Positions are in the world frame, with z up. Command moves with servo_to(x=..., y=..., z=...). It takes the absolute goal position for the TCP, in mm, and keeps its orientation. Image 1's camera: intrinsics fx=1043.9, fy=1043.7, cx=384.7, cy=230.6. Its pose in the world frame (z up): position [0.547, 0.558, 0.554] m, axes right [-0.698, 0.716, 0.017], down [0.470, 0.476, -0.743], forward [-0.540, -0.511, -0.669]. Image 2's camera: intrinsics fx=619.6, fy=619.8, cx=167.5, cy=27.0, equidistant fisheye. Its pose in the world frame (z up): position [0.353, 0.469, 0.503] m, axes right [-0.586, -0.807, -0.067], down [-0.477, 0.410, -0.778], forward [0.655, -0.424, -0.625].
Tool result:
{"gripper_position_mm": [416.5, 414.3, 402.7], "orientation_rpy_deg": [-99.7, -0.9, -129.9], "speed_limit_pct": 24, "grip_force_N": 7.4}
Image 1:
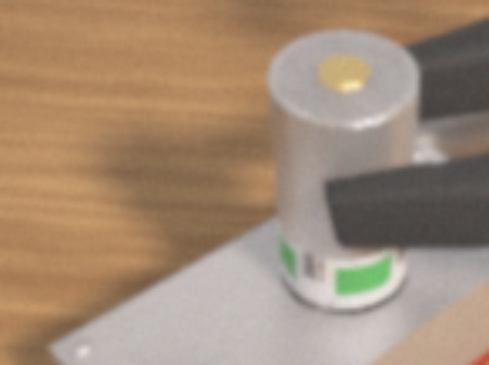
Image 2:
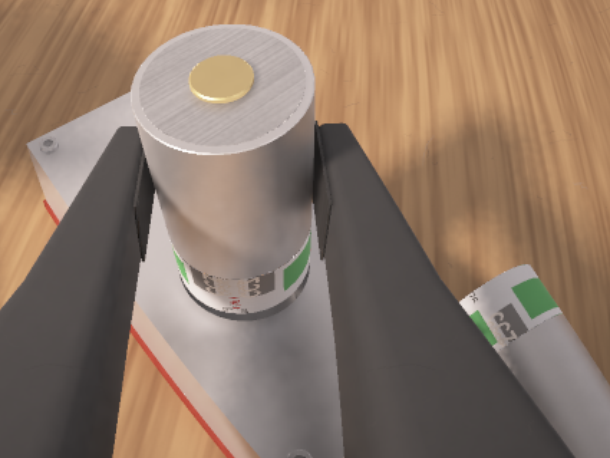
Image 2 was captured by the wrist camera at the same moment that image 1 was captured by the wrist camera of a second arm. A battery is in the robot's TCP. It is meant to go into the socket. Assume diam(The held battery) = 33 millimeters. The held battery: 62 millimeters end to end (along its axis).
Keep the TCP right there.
servo_to(x=416.5, y=414.3, z=402.7)
